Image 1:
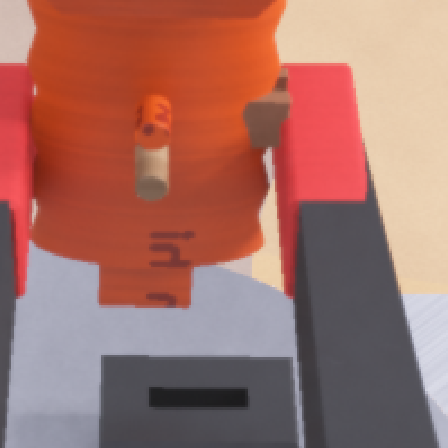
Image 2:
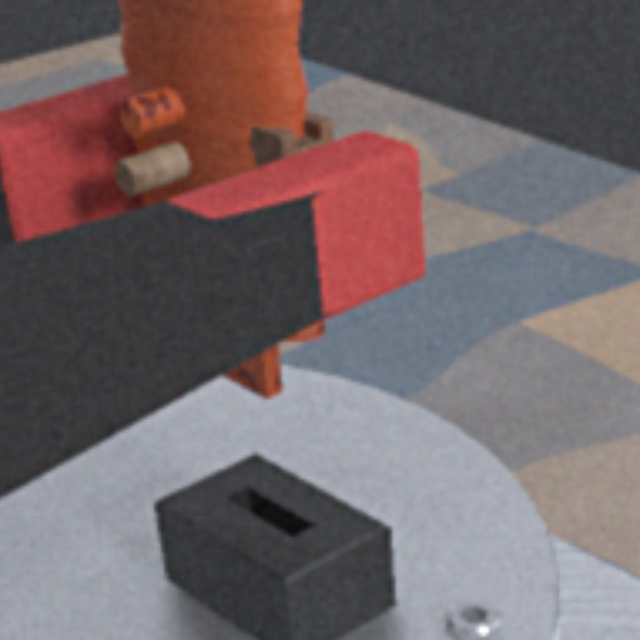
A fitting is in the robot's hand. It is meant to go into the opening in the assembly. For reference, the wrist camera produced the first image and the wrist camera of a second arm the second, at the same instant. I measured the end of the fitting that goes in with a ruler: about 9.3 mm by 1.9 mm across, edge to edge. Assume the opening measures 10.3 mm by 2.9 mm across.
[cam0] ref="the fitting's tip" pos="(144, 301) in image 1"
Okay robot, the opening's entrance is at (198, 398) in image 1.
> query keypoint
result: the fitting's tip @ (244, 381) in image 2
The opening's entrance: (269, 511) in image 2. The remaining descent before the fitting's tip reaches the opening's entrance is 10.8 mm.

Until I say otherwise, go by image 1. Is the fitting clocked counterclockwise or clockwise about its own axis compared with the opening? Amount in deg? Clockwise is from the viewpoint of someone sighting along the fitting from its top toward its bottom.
0°

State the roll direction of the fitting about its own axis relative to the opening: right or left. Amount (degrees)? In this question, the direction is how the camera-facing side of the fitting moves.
0°

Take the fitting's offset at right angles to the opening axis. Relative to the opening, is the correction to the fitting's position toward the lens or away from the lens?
Toward the lens

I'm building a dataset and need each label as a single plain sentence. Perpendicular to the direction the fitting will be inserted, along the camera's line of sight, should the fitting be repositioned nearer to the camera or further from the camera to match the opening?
It should be repositioned nearer to the camera.

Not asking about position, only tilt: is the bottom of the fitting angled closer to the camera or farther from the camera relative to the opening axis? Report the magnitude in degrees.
0°

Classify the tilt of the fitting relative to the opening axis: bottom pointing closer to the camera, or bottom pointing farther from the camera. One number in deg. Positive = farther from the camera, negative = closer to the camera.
0
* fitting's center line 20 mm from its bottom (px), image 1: (150, 144)
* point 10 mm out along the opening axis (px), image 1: (201, 327)
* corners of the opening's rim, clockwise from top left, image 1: (148, 387), (247, 388), (248, 408), (148, 407)
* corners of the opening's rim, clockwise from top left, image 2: (224, 497), (248, 486), (316, 525), (292, 537)
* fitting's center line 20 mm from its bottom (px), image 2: (222, 177)
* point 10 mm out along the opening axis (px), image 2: (259, 419)
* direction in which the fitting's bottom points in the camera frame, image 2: [0.04, 0.81, 0.58]
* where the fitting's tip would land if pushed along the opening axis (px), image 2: (256, 478)
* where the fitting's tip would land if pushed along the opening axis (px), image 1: (143, 377)

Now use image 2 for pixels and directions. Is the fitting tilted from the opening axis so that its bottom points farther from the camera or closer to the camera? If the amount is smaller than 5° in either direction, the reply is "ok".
ok

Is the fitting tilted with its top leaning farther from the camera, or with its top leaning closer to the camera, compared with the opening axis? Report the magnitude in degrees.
1° closer
